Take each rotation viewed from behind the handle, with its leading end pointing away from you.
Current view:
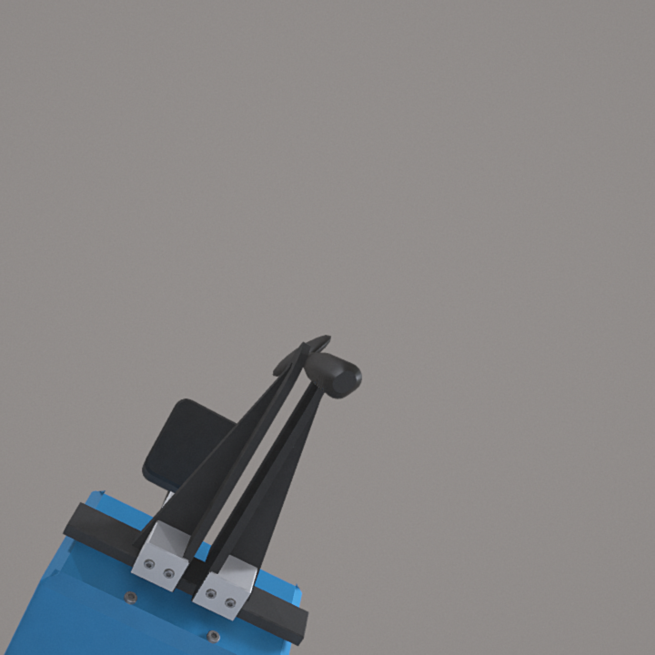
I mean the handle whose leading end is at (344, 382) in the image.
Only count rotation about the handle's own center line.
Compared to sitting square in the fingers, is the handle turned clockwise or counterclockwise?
counterclockwise

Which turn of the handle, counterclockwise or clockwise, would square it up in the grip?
clockwise
